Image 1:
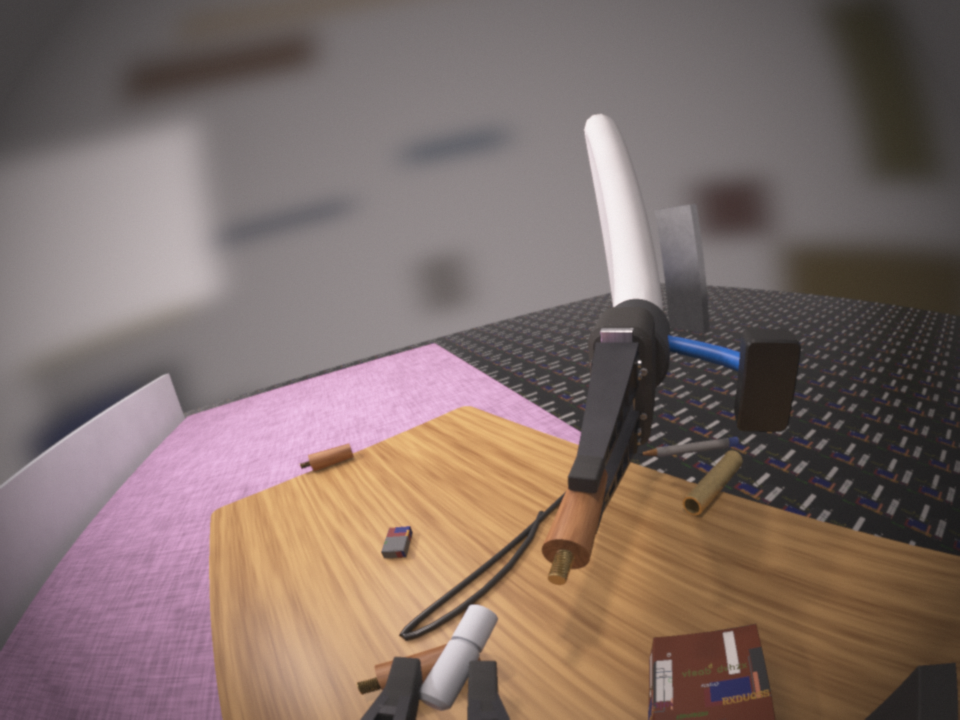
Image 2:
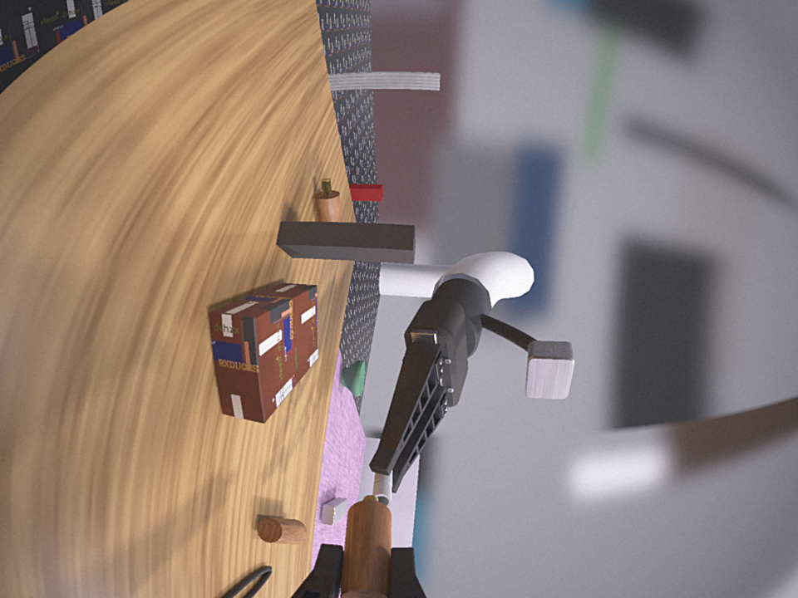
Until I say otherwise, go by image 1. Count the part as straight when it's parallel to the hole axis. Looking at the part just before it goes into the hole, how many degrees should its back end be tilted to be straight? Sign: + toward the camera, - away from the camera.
-1.9°

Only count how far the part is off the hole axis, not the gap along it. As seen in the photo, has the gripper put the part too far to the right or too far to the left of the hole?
It has put it too far to the right.
